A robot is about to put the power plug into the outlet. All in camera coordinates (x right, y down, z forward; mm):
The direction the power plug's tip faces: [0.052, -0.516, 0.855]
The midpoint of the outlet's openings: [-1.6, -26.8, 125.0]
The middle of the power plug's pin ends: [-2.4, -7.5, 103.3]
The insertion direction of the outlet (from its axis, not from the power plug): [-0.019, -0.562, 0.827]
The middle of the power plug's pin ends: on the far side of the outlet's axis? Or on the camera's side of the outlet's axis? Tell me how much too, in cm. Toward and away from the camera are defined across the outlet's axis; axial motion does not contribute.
0.4 cm to the far side
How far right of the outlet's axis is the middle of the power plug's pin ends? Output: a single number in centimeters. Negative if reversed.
-0.1
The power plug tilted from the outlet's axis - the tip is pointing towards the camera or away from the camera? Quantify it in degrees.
3 degrees away
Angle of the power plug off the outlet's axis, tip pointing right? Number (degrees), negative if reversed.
4
